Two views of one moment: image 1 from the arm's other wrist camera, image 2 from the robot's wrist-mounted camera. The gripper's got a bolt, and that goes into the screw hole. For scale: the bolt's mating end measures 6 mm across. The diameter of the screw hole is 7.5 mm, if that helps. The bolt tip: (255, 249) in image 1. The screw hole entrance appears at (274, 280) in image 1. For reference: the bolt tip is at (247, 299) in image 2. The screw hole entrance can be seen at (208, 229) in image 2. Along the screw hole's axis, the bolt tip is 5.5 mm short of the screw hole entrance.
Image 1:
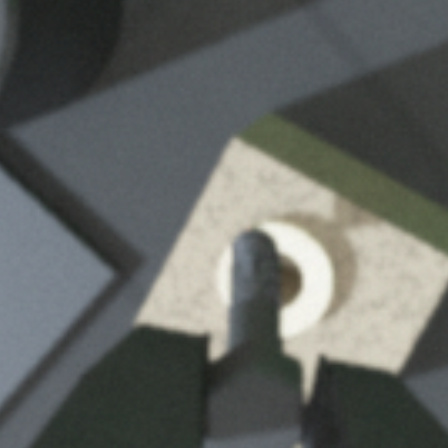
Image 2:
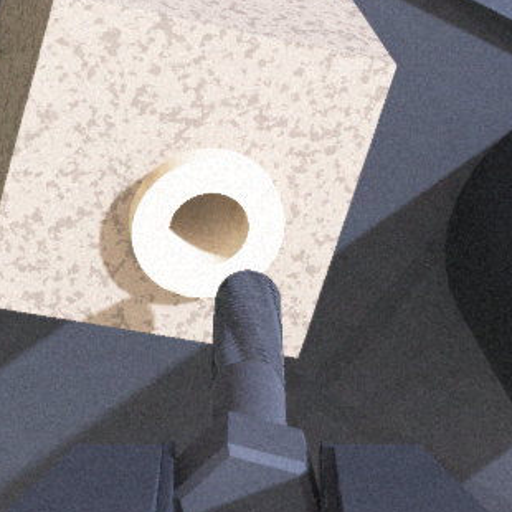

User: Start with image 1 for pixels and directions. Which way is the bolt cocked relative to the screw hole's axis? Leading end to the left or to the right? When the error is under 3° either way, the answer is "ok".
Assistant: Left

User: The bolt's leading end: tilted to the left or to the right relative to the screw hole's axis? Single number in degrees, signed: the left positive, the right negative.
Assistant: 8

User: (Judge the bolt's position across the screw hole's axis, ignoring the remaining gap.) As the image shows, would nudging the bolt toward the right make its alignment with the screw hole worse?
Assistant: No

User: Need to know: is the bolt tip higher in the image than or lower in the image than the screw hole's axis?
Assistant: Higher

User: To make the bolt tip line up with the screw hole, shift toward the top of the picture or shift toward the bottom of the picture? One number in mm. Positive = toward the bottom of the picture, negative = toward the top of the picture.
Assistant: 5

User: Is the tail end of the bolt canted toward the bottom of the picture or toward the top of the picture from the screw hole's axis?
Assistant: Down
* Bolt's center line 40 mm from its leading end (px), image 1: (254, 414)
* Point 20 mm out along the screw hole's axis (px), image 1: (250, 321)
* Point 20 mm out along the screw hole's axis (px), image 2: (247, 341)
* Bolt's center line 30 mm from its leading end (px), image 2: (247, 447)
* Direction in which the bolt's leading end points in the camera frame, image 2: [0.00, -0.25, 0.97]
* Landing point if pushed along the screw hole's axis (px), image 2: (237, 270)
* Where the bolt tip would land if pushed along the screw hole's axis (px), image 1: (261, 241)
